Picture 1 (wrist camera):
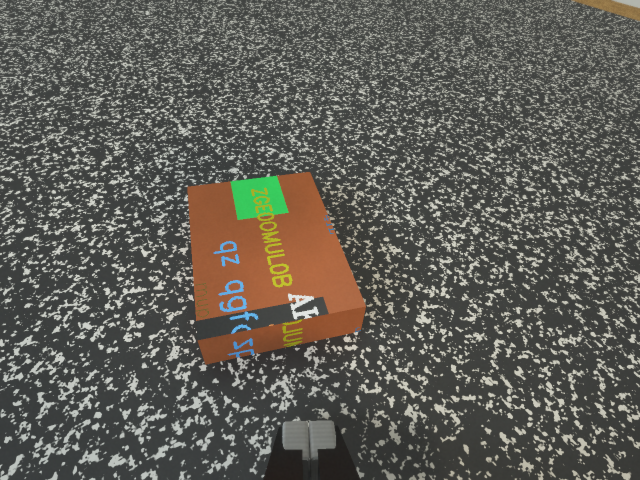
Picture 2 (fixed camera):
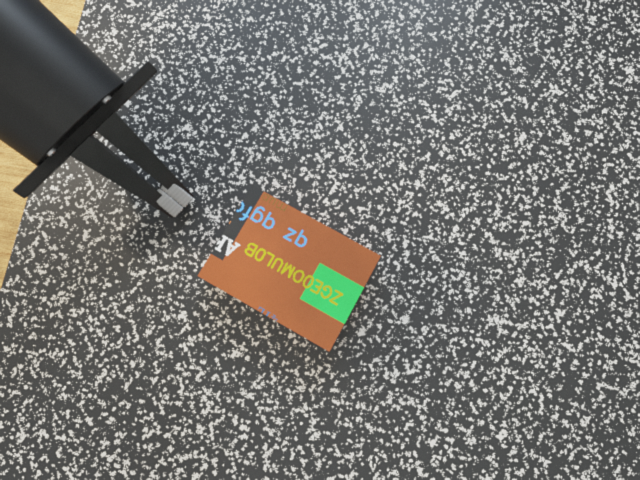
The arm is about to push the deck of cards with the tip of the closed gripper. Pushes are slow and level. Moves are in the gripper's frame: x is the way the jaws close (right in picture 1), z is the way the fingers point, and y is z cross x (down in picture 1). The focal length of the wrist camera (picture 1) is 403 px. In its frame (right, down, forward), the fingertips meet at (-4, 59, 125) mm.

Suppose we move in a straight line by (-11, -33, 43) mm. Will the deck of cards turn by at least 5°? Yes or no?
No

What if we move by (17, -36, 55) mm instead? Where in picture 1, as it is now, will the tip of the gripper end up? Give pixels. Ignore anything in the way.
(344, 275)
